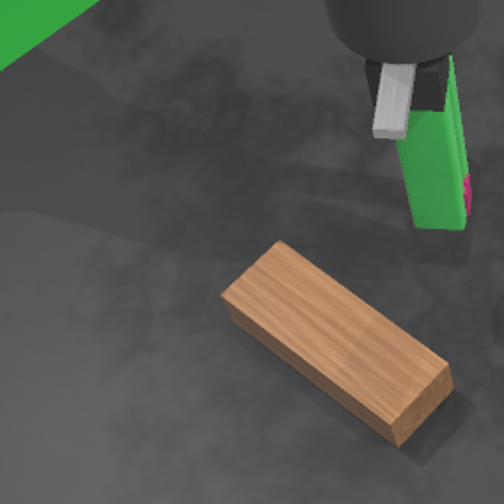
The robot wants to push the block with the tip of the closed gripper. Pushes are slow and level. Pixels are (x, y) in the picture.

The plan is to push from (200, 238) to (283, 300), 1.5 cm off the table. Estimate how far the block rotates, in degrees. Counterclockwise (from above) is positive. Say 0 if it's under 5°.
0
